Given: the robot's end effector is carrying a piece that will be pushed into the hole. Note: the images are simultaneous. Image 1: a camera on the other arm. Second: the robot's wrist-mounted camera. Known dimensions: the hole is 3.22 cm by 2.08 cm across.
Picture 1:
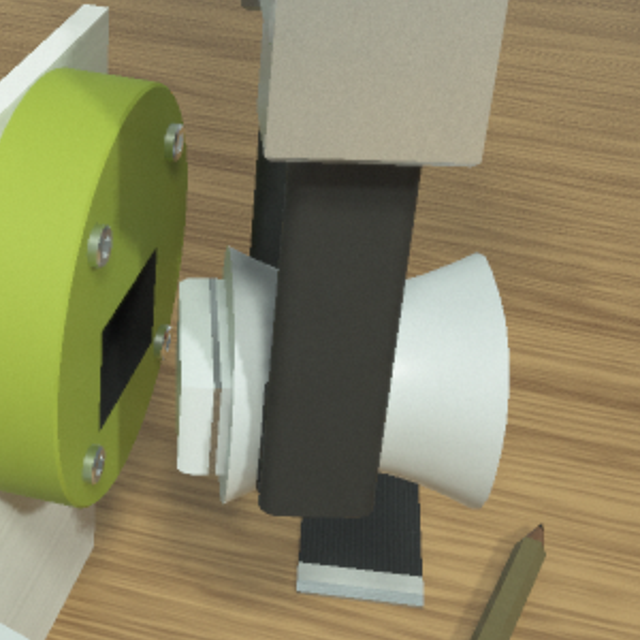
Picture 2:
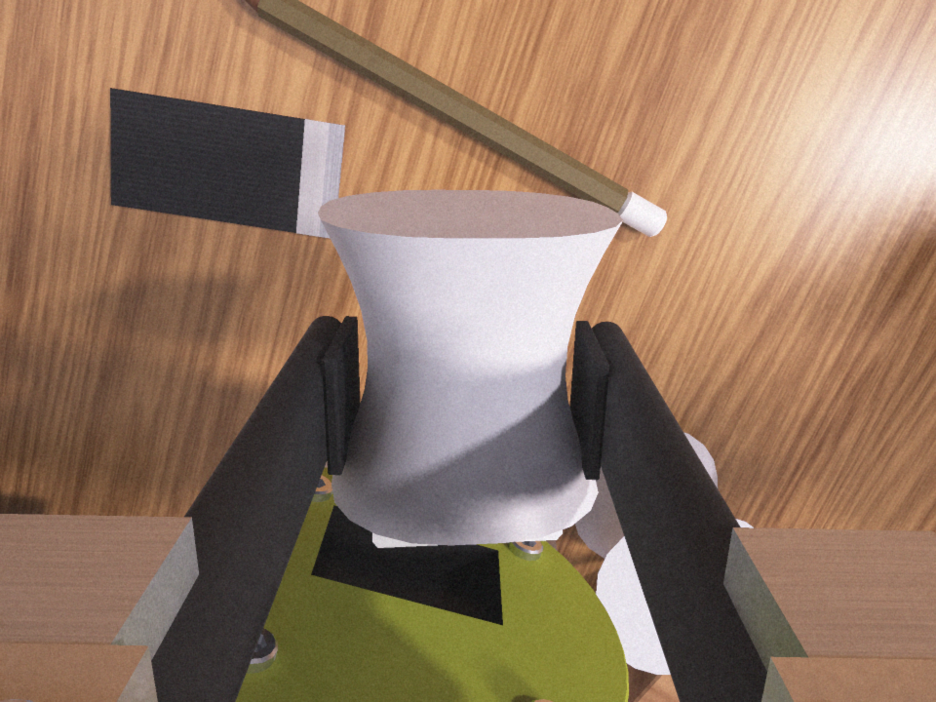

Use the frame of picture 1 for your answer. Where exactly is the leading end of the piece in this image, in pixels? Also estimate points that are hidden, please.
(178, 373)
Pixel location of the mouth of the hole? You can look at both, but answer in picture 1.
(128, 336)
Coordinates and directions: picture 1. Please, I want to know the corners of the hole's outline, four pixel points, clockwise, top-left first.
(157, 245), (152, 341), (98, 433), (101, 331)
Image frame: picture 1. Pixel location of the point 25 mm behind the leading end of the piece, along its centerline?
(320, 376)
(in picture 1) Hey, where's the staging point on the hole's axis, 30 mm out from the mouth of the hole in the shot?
(293, 369)
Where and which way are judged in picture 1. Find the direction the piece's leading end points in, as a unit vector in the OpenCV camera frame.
[-1.00, -0.02, -0.04]
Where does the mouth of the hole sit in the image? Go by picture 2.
(413, 561)
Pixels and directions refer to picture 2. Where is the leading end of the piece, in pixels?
(462, 512)
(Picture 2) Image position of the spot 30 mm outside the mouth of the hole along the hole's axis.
(465, 411)
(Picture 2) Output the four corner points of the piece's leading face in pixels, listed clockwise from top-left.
(379, 488), (535, 482), (556, 539), (377, 547)
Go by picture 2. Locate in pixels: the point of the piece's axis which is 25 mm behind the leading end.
(465, 378)
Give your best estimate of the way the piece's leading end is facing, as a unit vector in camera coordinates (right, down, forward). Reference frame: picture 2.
[-0.02, 0.94, 0.34]
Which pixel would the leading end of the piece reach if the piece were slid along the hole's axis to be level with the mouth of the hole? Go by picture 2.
(444, 563)
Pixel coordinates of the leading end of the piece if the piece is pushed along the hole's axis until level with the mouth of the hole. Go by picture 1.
(118, 361)
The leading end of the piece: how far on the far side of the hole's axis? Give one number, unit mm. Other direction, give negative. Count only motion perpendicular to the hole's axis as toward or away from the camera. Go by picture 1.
-3.7
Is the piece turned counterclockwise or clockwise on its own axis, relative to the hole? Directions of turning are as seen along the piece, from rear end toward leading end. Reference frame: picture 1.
Counterclockwise
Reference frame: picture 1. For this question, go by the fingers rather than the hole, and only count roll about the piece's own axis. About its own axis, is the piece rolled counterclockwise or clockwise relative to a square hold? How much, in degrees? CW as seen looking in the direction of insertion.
6° counterclockwise
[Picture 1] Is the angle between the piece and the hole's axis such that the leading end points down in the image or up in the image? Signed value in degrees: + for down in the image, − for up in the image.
10
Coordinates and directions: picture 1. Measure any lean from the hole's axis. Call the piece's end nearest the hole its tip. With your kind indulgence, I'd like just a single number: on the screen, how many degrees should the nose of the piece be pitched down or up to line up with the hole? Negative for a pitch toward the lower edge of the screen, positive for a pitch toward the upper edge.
+10°
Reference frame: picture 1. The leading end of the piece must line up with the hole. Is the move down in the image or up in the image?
Up
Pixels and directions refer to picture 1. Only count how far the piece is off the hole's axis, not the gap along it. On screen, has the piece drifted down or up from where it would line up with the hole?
Down
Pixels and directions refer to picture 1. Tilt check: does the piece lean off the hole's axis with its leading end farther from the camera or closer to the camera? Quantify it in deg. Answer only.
13° closer
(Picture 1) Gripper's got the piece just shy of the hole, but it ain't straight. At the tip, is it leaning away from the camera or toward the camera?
Toward
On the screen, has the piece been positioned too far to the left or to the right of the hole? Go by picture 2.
It has been positioned too far to the right.
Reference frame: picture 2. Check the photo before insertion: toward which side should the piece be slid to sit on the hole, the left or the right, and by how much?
The left, 5.3 mm
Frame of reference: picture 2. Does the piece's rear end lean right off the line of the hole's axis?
No
